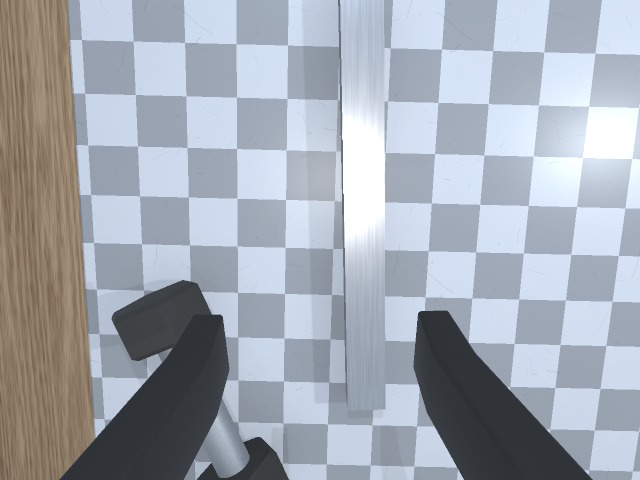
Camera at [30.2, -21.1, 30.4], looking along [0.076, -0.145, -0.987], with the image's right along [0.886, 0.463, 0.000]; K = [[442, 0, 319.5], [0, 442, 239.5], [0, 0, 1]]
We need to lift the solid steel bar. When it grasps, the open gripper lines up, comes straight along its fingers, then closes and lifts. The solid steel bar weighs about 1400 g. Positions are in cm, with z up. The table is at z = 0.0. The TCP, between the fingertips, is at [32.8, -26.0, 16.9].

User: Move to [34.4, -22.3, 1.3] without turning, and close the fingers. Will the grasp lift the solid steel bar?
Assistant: Yes
